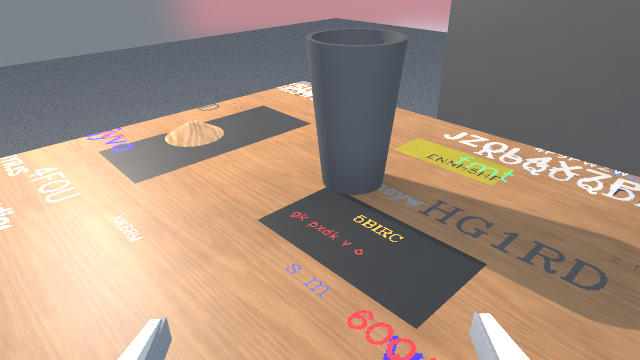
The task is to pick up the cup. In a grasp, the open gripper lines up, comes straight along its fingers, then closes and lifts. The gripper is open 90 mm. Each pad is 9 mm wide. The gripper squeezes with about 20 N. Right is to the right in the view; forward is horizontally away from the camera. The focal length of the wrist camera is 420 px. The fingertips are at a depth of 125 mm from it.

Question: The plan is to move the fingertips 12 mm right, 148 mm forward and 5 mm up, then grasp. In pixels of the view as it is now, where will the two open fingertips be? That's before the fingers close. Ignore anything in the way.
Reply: (265, 128) and (415, 126)

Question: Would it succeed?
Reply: No

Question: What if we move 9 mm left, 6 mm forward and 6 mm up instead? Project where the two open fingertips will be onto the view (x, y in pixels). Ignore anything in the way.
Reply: (144, 299) and (440, 294)

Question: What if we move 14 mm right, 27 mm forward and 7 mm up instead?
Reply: (229, 251) and (488, 247)

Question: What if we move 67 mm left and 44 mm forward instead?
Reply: (32, 241) and (263, 237)

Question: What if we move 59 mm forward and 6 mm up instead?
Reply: (211, 205) and (428, 201)

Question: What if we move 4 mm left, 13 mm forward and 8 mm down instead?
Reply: (173, 313) and (442, 309)

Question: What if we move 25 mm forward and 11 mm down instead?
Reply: (197, 295) and (444, 291)
